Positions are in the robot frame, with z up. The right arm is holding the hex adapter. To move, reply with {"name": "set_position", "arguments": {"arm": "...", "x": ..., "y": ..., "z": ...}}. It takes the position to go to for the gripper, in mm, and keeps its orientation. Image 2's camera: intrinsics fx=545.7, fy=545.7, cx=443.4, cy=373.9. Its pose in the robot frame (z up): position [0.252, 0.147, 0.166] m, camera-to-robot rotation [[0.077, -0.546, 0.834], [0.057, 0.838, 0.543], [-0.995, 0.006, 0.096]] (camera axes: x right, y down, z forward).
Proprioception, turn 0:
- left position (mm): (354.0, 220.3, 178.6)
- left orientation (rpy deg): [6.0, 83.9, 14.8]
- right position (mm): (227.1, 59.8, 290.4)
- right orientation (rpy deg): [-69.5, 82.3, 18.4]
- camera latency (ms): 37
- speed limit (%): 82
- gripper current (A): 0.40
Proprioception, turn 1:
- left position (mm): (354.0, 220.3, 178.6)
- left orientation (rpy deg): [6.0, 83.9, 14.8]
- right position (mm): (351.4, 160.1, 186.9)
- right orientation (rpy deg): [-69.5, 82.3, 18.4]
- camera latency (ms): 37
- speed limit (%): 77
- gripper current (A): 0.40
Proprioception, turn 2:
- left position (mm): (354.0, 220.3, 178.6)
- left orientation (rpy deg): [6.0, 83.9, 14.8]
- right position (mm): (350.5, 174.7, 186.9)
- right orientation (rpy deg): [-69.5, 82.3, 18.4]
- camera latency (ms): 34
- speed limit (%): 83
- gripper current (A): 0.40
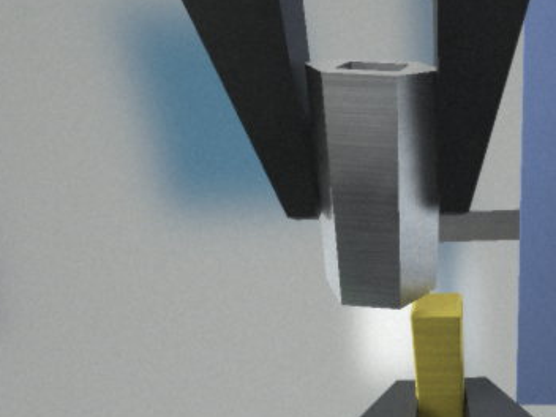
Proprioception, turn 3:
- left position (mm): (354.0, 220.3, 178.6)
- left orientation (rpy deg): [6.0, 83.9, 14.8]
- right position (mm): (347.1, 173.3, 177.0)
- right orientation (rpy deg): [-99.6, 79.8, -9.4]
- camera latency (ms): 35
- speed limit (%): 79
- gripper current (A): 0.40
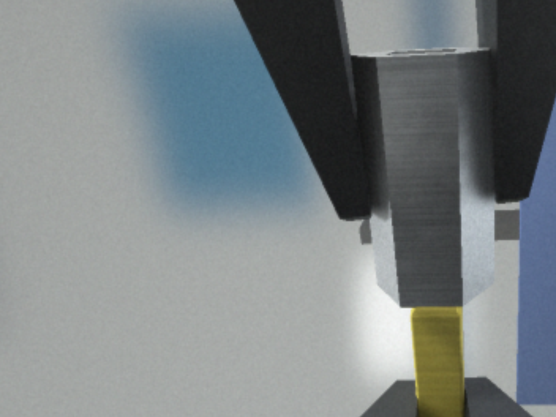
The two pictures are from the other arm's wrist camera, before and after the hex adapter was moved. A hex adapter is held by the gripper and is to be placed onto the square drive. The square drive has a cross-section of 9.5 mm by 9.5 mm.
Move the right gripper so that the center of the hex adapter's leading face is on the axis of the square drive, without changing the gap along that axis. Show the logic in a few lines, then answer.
Now at (347.1, 173.3, 177.0)
Move by (0.0, 0.0, -0.1)
x: 347.1 + 0.0 = 347.1
y: 173.3 + 0.0 = 173.3
z: 177.0 - 0.1 = 176.9
So: {"name": "set_position", "arguments": {"arm": "right", "x": 347.1, "y": 173.3, "z": 176.9}}
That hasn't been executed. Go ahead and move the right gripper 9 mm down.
{"name": "set_position", "arguments": {"arm": "right", "x": 347.1, "y": 173.3, "z": 168.0}}
